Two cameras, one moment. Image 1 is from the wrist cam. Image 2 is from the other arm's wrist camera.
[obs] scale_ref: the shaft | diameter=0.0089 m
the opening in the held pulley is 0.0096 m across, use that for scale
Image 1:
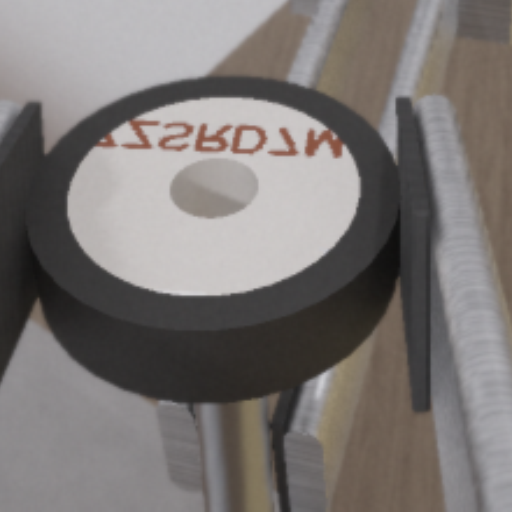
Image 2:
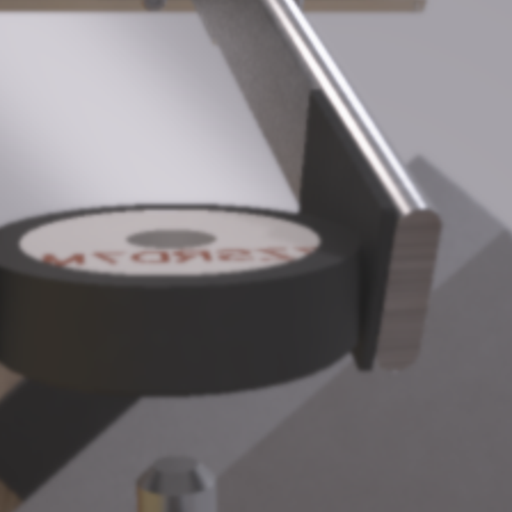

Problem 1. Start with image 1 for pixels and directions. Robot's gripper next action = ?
It's lined up and straight, so push it straight on.
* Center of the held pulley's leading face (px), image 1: [220, 262]
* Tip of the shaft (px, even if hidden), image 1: [227, 354]
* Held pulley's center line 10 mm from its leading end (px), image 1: [214, 194]
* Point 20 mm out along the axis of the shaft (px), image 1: [217, 226]
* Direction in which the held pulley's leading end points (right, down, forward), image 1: [0.02, 0.87, 0.50]
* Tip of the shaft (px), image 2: [175, 464]
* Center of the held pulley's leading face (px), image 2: [173, 338]
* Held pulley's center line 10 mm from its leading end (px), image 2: [171, 248]
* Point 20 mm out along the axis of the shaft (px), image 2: [172, 291]
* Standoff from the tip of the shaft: 14.7 mm
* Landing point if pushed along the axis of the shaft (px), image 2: [175, 464]
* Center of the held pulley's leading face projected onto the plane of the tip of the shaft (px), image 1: [227, 354]
